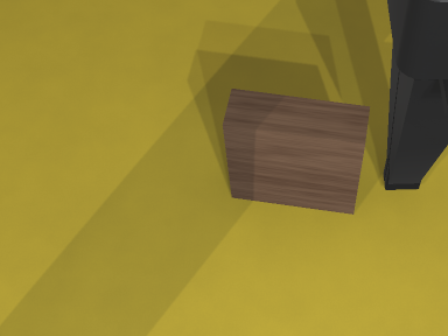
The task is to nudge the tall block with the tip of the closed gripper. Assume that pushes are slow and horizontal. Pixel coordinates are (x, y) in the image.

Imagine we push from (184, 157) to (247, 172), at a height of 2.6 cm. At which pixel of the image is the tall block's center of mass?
(296, 155)

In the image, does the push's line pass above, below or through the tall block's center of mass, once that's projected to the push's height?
Below it

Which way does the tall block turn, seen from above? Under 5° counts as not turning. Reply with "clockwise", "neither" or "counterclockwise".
counterclockwise
